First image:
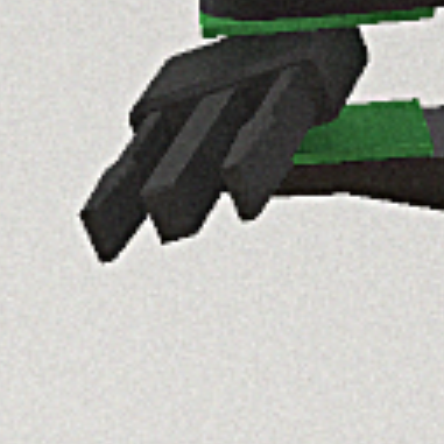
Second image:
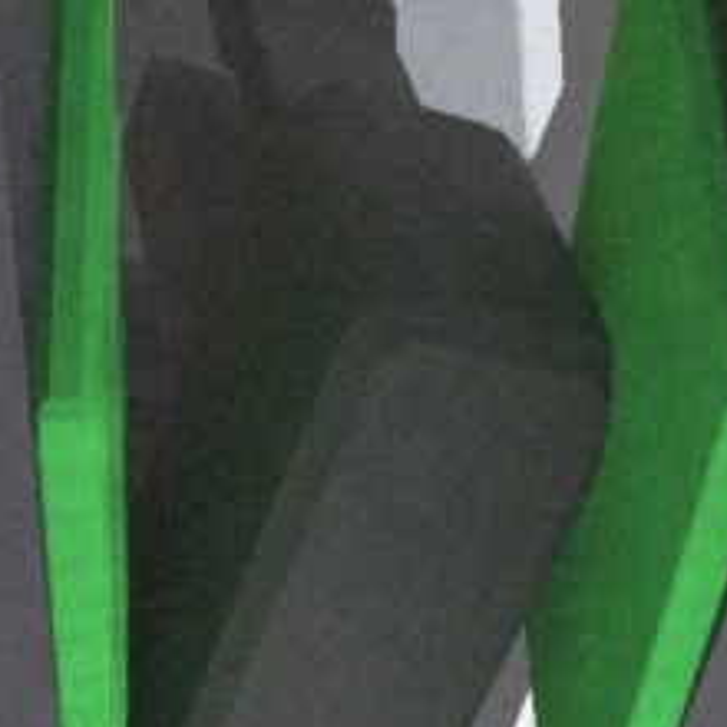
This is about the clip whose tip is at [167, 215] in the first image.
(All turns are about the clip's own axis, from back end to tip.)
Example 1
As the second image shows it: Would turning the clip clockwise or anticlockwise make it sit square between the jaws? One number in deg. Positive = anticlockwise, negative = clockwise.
18.0
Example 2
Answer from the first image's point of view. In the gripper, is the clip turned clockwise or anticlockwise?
Anticlockwise
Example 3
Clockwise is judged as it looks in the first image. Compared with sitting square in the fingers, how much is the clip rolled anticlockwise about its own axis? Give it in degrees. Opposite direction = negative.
18.0
